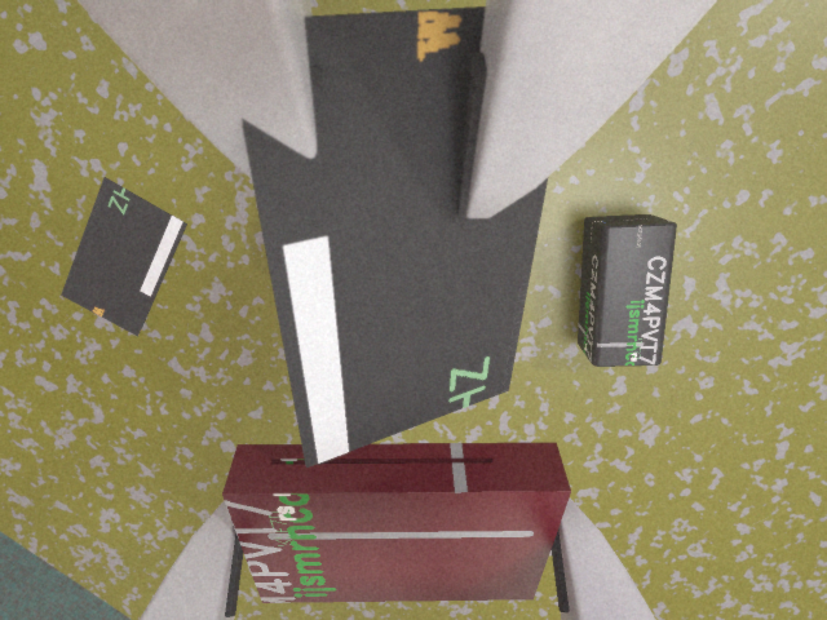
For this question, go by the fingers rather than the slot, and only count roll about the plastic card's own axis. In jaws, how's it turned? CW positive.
-25°

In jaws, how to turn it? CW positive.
+25°

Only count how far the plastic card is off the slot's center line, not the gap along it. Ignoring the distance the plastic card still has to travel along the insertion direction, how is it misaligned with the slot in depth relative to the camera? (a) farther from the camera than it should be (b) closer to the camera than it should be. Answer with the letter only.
a

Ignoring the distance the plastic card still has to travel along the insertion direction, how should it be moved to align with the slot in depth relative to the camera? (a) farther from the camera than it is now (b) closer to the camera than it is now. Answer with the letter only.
b

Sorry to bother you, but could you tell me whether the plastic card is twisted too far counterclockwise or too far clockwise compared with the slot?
Counterclockwise

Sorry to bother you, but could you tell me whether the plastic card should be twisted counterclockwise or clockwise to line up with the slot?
Clockwise

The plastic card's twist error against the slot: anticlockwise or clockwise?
The twist error is anticlockwise.

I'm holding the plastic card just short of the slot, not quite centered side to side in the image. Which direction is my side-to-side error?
Rightward.

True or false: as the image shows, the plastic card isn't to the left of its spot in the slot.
True
